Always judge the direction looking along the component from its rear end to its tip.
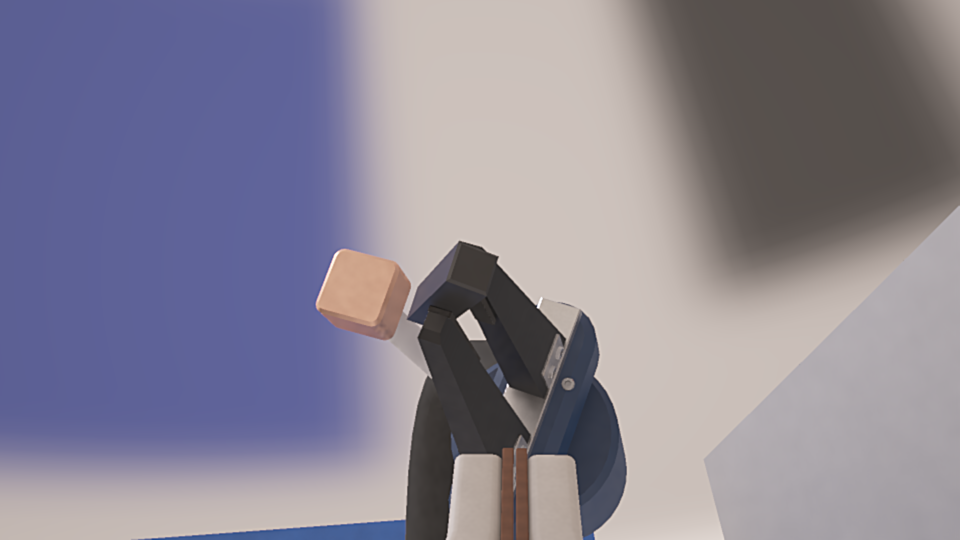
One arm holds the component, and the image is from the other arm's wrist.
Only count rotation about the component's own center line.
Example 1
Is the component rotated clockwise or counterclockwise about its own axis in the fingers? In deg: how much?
Clockwise, 5°

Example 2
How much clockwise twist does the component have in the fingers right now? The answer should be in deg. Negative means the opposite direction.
5

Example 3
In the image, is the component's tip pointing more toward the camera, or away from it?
Toward
